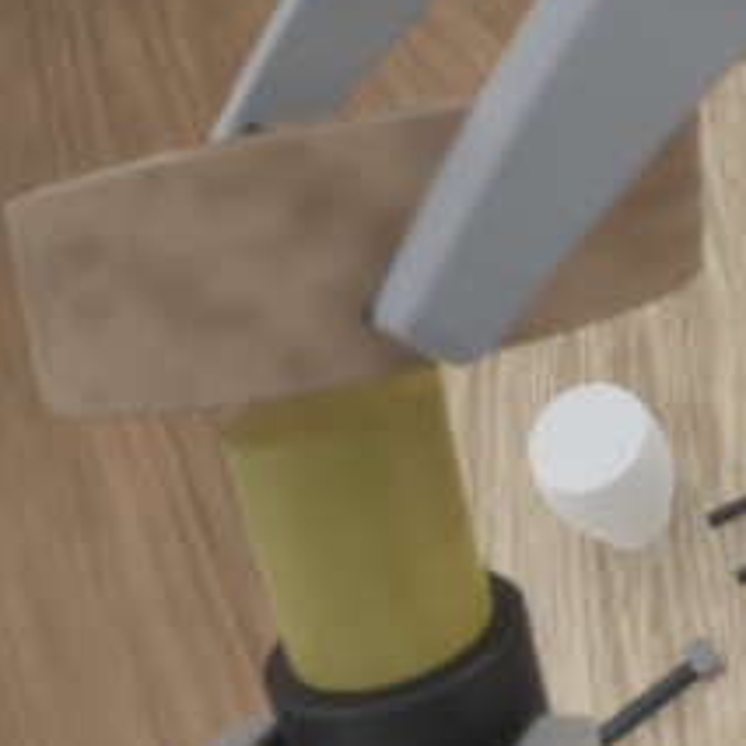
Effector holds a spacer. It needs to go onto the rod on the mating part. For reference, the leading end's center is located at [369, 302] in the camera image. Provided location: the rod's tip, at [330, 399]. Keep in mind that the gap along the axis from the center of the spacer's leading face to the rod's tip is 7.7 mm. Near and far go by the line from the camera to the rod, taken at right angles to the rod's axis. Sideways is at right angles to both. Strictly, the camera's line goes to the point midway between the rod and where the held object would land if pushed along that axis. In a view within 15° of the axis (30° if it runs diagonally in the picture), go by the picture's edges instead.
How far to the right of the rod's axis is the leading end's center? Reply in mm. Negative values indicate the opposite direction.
5.2
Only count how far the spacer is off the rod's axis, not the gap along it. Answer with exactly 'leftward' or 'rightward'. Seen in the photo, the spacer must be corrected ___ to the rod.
leftward
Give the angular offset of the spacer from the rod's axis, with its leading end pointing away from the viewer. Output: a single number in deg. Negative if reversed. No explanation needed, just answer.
-1
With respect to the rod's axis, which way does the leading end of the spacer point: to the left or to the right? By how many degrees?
3° left
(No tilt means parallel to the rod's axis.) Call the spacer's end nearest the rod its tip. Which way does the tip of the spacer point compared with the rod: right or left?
Left
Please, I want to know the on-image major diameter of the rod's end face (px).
230
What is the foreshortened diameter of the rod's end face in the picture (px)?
60
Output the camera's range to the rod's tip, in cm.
10.8 cm
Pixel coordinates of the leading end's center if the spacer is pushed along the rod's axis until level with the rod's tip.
[386, 385]
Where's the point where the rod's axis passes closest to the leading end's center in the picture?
[312, 316]
